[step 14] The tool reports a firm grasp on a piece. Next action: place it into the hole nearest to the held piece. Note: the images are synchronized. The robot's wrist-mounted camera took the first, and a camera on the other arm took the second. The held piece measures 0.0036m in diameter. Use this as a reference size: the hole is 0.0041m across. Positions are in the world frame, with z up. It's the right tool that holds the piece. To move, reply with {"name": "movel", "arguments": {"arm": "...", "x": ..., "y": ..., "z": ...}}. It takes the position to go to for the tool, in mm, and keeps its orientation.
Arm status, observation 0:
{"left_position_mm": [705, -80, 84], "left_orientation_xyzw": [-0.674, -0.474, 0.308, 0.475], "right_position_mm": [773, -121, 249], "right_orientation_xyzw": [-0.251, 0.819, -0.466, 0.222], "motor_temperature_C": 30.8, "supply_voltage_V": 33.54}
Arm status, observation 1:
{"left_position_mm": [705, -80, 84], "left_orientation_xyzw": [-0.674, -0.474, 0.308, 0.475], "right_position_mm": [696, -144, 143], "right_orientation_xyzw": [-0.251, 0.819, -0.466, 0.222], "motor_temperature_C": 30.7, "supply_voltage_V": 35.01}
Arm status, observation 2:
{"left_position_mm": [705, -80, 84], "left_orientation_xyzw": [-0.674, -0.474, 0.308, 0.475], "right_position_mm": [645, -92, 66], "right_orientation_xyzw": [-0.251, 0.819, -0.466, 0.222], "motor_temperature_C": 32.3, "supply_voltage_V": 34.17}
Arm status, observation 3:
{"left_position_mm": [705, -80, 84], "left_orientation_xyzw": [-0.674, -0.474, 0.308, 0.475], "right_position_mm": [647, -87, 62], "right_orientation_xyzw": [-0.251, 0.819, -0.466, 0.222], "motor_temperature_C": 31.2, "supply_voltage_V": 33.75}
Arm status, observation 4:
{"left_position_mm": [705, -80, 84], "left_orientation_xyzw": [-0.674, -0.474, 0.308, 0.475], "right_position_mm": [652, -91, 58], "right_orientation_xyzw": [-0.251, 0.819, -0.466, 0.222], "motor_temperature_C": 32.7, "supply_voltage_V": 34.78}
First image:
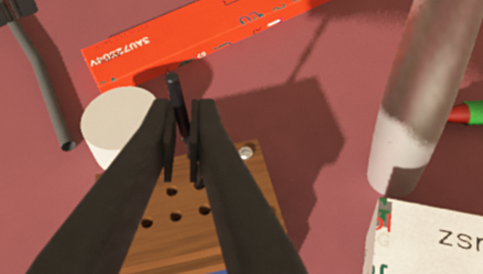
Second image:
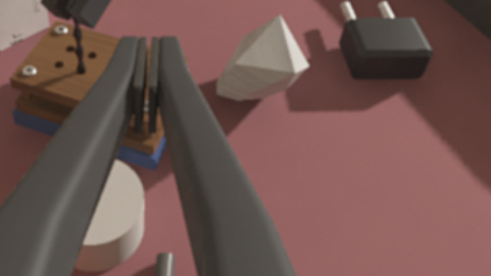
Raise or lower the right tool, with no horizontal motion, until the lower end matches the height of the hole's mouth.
{"name": "movel", "arguments": {"arm": "right", "x": 652, "y": -91, "z": 58}}
